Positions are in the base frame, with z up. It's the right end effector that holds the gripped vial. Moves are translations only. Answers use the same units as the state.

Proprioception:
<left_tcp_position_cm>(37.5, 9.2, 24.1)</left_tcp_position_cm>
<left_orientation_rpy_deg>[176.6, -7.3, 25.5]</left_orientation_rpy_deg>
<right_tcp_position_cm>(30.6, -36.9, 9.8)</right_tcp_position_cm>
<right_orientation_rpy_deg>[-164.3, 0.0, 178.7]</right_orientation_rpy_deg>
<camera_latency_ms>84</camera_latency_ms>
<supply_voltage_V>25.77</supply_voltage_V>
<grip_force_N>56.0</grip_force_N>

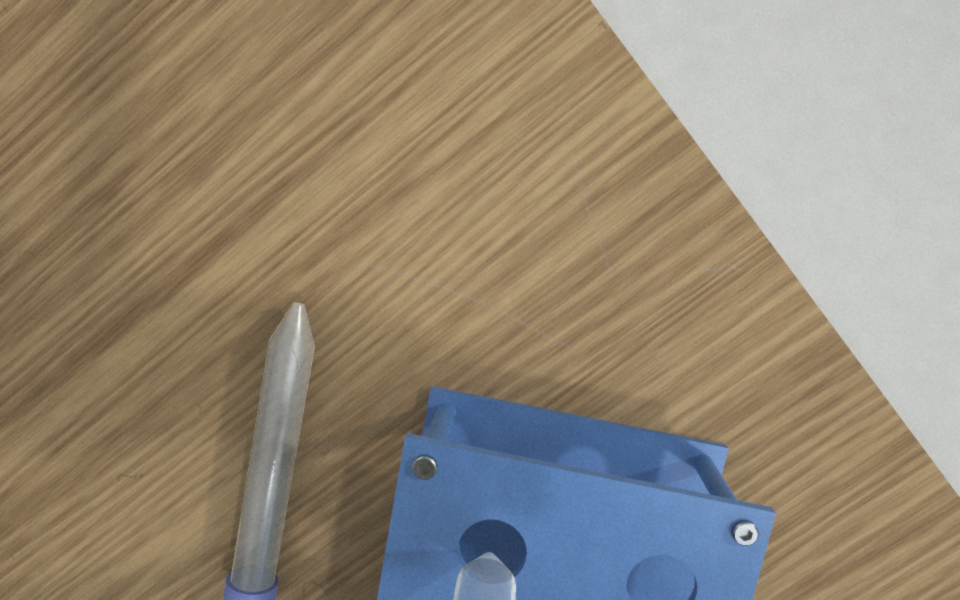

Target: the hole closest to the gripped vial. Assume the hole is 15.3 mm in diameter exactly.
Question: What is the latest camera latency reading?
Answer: 84 ms
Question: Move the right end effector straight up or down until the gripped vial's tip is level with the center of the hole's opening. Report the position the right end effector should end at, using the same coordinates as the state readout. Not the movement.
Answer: (30.6, -36.9, 9.3)
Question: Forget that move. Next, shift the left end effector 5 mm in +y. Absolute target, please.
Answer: (37.5, 9.7, 24.1)
